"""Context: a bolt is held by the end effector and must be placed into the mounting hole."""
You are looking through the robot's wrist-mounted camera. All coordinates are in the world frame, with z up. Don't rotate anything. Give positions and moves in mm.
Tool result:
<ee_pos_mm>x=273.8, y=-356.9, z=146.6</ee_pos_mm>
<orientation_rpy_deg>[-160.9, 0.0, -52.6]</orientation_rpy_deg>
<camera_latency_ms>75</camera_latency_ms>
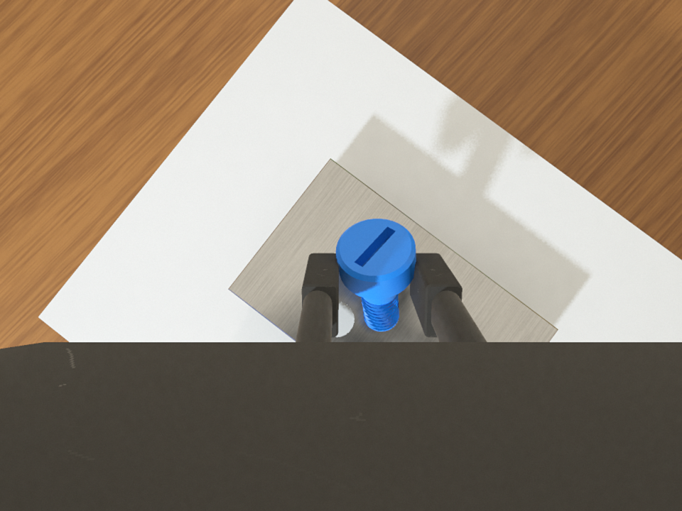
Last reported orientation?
[-160.9, 0.0, -52.6]

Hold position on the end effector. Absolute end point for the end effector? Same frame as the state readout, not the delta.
x=273.8, y=-356.9, z=146.6
